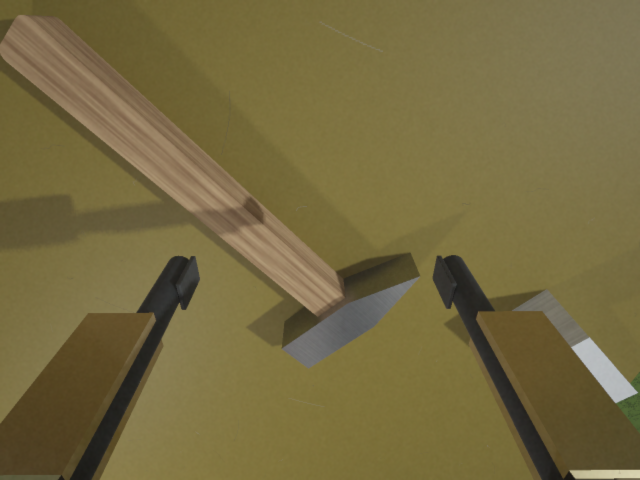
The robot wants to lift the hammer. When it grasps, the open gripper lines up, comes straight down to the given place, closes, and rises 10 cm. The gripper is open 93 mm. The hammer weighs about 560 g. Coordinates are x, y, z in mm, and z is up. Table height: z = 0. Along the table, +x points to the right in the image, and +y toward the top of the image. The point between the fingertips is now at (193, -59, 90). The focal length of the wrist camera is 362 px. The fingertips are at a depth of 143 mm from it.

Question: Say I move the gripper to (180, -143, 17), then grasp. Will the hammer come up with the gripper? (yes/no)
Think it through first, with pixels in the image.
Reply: Open fingertips: (229, 307) and (365, 307)
Their height above the table: 17 mm
Way in: a finger hits the hammer at (368, 310).
Answer: no
